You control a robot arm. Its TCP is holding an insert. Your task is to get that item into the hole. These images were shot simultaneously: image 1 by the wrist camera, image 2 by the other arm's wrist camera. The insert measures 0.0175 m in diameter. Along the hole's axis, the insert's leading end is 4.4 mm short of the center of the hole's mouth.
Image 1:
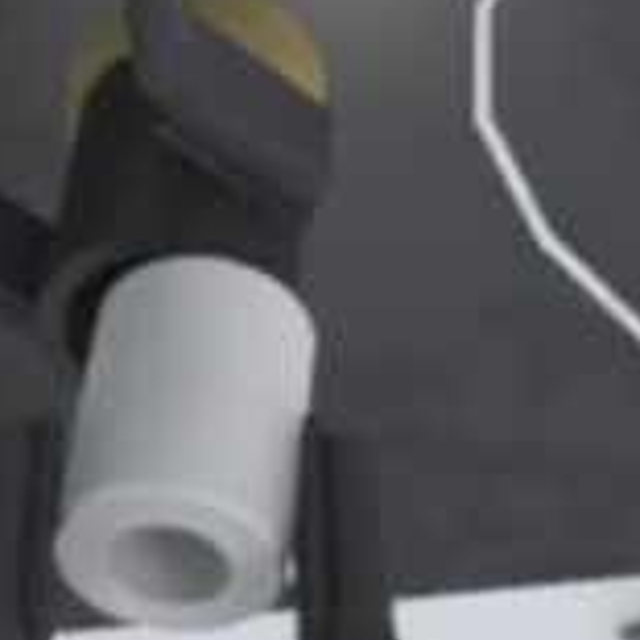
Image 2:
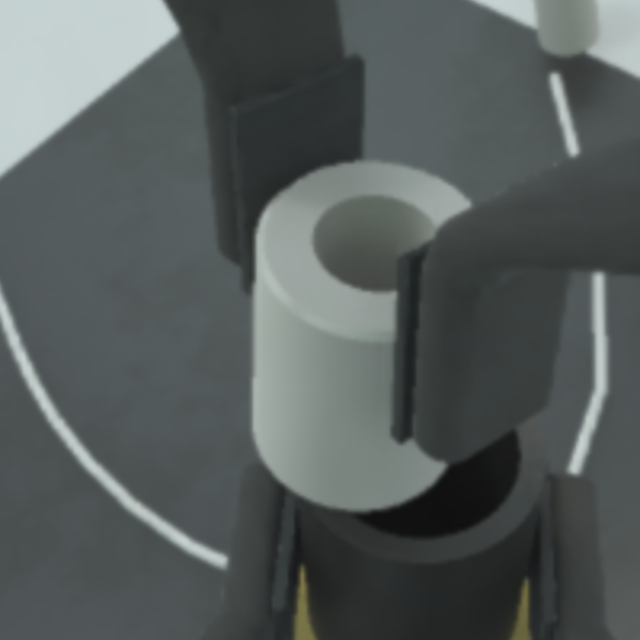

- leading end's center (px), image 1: (205, 335)
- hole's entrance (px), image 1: (166, 335)
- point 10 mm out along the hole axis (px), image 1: (154, 420)
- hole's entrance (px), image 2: (420, 450)
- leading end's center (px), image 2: (355, 421)
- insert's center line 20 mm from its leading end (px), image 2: (374, 268)
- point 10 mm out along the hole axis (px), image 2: (424, 384)
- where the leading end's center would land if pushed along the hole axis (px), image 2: (355, 450)
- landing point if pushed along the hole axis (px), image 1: (209, 299)
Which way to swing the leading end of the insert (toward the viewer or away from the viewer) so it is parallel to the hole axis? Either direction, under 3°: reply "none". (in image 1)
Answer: away
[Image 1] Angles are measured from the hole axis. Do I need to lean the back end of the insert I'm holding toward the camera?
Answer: Yes.
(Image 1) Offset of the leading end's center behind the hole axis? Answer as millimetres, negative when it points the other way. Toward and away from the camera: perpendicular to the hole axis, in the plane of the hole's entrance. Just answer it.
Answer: -5
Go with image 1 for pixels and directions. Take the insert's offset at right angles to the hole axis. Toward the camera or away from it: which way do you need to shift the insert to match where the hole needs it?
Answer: Away
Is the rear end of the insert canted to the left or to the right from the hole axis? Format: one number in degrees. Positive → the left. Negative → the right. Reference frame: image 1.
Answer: +2
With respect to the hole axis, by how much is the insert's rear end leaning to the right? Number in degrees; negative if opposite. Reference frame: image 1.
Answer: -2
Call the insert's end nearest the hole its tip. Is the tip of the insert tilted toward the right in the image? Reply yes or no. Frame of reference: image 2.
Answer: no
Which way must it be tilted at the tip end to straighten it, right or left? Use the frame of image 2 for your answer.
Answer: right
